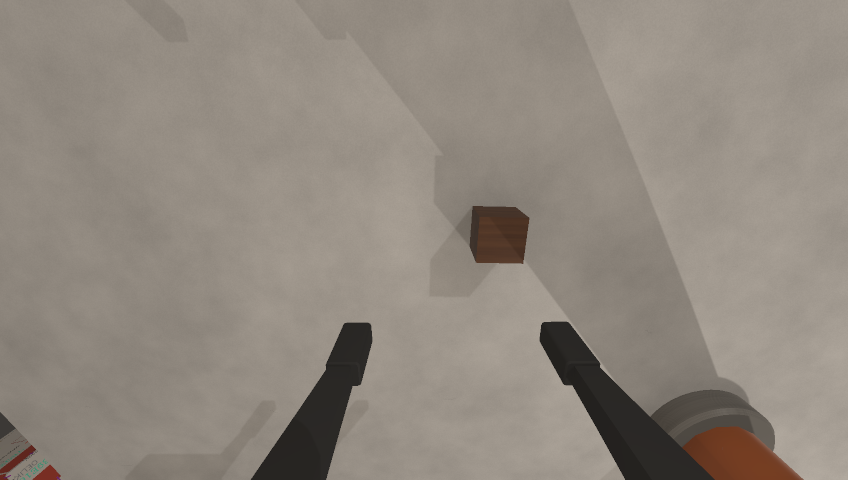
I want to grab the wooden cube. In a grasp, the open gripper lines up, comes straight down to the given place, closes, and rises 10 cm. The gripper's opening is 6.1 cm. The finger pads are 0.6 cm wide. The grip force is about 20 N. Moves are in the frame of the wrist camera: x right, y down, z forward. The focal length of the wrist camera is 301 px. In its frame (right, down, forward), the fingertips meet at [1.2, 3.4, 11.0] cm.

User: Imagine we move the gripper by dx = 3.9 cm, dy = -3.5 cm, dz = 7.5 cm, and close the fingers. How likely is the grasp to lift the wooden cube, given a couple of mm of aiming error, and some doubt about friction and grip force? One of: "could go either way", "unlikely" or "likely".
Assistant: likely
